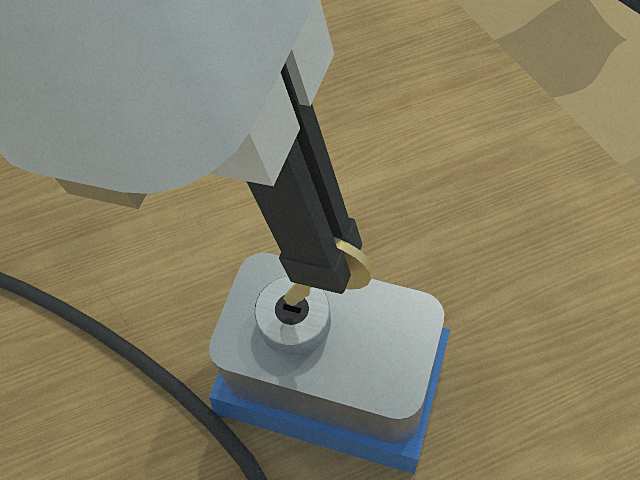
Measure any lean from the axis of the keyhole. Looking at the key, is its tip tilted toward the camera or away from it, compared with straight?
away

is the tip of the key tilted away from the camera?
yes

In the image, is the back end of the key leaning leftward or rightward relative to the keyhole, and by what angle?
Rightward, 19°
